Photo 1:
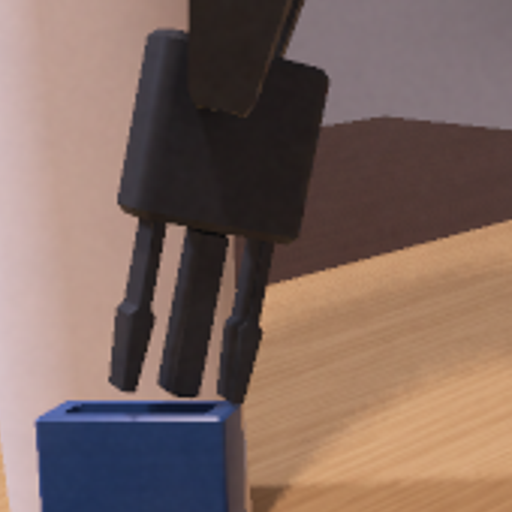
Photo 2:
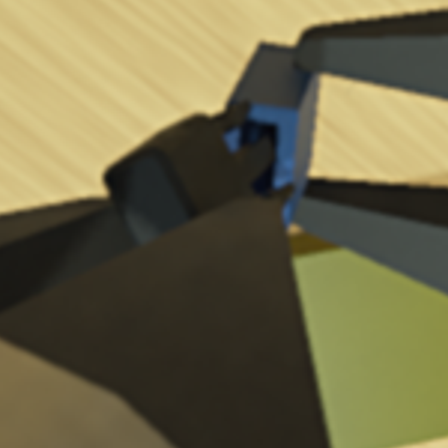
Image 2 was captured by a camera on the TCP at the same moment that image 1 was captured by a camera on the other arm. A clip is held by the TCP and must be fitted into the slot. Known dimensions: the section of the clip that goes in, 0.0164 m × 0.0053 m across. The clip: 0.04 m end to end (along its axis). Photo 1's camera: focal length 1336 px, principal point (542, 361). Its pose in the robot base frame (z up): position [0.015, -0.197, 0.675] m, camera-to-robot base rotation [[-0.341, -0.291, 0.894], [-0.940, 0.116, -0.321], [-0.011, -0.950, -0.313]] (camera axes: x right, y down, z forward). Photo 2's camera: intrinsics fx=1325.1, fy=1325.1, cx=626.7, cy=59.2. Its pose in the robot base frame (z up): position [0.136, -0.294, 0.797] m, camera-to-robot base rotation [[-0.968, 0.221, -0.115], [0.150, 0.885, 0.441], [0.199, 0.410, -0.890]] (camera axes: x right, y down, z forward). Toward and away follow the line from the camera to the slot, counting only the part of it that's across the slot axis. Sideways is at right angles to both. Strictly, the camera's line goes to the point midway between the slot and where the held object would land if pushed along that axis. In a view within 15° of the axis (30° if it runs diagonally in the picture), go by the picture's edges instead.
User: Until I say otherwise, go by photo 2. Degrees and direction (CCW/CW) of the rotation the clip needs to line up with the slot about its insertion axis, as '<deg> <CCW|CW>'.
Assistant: 35 CW
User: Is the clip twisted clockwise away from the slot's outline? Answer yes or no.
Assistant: No
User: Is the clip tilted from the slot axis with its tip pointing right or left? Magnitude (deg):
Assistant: Right, 7°
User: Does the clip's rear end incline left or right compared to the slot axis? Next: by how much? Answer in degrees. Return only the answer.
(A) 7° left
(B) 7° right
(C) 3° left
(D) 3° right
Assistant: A
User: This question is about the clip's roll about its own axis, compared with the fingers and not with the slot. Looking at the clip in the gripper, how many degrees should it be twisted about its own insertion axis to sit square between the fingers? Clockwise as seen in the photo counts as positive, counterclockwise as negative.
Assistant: 26°
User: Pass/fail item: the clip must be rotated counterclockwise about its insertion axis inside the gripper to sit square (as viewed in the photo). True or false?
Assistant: False
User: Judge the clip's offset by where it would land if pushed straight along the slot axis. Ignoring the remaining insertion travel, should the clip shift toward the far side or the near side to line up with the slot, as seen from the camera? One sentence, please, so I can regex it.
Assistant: It should shift toward the far side.
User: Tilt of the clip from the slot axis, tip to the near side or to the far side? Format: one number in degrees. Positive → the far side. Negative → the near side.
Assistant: 11
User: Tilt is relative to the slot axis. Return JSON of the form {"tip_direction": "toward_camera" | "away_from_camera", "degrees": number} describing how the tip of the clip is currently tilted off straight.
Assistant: {"tip_direction": "away_from_camera", "degrees": 11}
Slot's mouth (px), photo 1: (141, 408)
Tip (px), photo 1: (177, 393)
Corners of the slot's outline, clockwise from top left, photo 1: (60, 413), (77, 404), (219, 403), (207, 413)
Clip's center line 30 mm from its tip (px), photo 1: (225, 140)
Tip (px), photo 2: (256, 152)
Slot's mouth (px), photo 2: (255, 172)
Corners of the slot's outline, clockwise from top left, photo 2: (239, 117), (280, 123), (270, 225), (231, 220)
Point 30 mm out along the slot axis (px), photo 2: (206, 283)
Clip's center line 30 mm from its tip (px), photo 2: (195, 211)
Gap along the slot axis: 2 mm
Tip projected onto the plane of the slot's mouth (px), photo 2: (258, 146)
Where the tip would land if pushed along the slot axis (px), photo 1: (177, 408)
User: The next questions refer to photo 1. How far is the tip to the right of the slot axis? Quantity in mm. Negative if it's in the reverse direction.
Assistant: 4
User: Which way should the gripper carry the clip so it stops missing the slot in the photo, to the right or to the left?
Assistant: It should carry it to the left.
